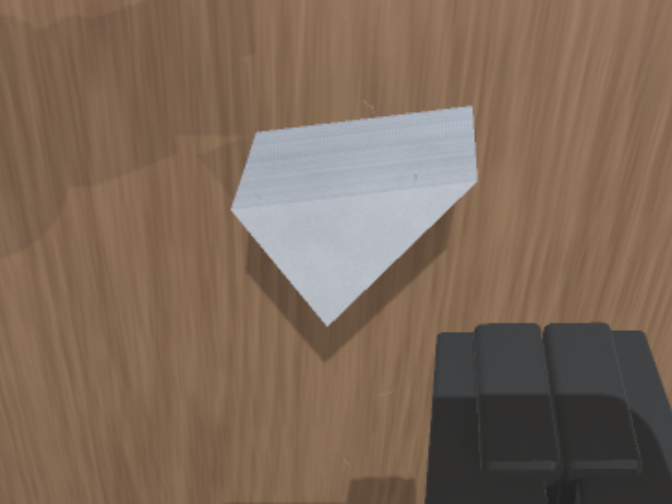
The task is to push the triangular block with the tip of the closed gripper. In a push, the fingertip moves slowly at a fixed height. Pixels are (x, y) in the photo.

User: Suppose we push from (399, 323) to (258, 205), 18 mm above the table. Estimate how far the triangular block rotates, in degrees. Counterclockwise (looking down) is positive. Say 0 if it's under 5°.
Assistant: -64
